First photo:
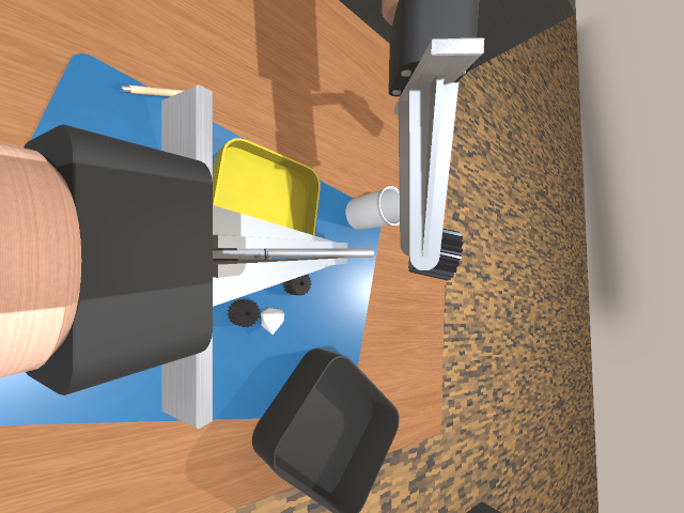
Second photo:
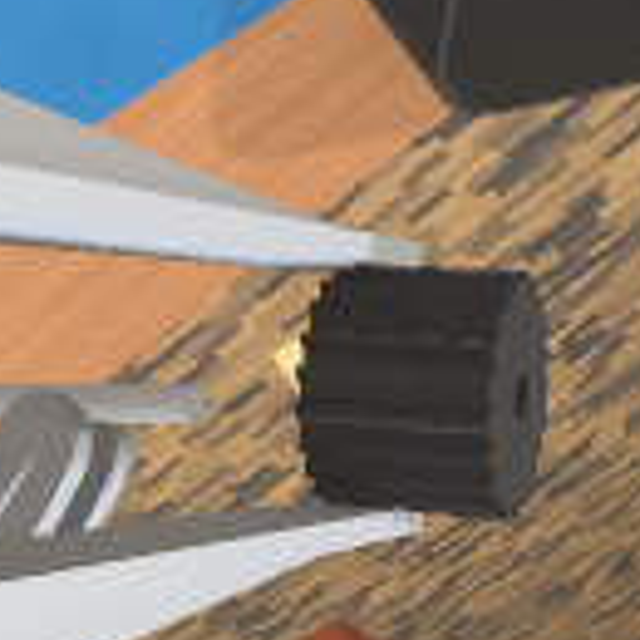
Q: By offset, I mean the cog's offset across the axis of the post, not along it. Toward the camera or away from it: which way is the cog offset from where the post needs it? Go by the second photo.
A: Toward
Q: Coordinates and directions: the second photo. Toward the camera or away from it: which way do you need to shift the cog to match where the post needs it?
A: Away
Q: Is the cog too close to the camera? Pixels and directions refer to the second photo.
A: Yes.
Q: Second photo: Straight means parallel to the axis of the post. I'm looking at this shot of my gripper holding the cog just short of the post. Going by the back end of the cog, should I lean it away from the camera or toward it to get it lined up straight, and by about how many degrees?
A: Toward the camera, 12°
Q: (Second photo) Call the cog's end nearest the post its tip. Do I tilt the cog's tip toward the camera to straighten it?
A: No.
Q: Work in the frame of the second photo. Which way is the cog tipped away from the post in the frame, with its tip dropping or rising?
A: rising
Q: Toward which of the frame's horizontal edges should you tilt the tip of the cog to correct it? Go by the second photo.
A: Toward the bottom edge
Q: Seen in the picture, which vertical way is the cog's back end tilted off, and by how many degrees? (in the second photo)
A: Down, 3°
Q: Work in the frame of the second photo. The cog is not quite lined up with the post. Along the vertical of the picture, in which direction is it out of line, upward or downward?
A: Upward
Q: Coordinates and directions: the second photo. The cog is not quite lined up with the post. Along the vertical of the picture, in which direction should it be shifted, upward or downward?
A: Downward
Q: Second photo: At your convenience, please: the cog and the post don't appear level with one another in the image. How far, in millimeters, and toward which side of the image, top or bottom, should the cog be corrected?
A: Toward the bottom, 3 mm
